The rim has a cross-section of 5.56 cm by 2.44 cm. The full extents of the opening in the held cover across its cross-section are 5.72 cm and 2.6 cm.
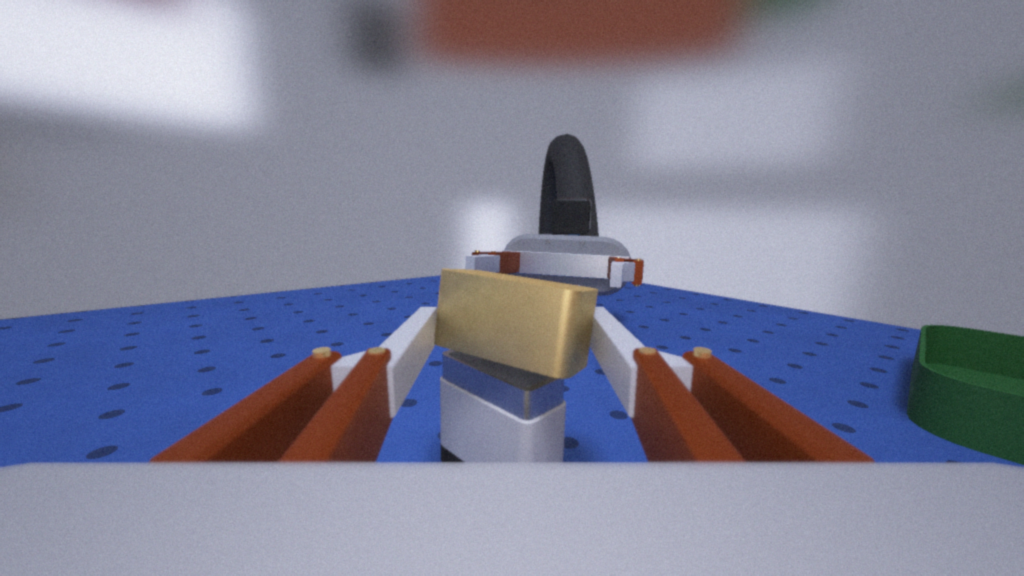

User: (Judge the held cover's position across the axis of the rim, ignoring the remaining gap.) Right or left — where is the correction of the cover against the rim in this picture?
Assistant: Left
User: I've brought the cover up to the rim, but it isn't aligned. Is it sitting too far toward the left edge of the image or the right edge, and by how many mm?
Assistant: The right edge, 4 mm
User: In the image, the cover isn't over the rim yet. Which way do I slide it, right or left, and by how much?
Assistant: Left, 4 mm
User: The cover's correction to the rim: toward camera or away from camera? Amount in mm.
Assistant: Away from camera, 9 mm.
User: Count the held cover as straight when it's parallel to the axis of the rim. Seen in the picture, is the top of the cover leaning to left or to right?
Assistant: right
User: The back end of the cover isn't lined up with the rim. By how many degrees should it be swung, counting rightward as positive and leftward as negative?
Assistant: -6°
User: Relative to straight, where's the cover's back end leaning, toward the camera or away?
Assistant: It's leaning away from the camera.
